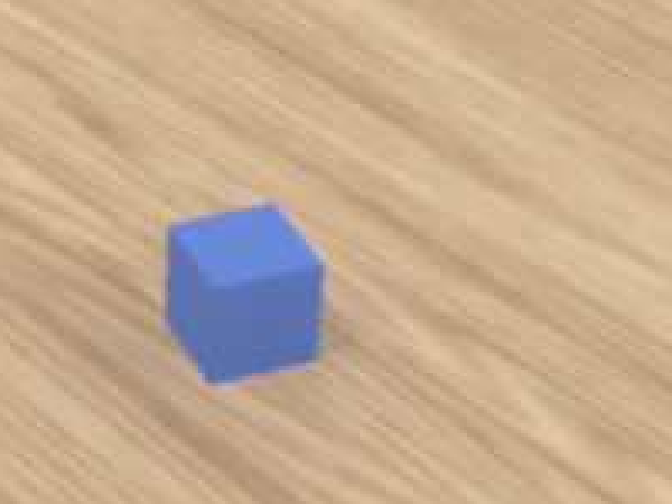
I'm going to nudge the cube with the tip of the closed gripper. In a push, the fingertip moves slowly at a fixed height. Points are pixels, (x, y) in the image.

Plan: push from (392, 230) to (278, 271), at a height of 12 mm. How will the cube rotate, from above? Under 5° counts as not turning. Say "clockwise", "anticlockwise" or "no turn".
no turn
